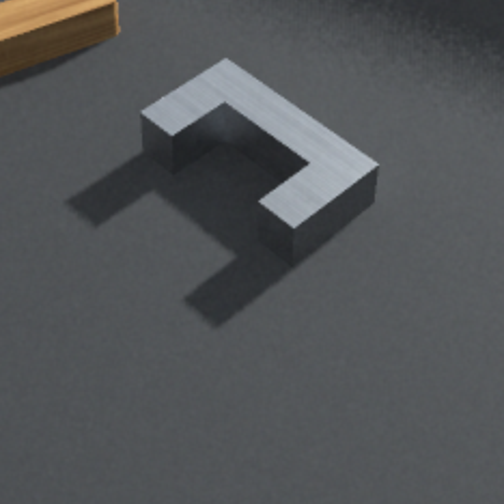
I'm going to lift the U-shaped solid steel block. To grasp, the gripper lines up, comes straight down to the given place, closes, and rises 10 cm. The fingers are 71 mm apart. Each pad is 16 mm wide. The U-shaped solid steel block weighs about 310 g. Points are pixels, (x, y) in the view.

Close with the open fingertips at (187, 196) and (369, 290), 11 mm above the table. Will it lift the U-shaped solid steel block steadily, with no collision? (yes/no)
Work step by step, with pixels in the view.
Way in: clear.
The fingers overlap it by 8 mm from their tips.
Width at the pads: 16 mm
Once gripped, the pads press on it about 5° from head-on.
Weight: about 310 g
Center of mass: (266, 151), 38 mm horizontally from the middle of where it's gripped
The pads can hold that.
Answer: yes
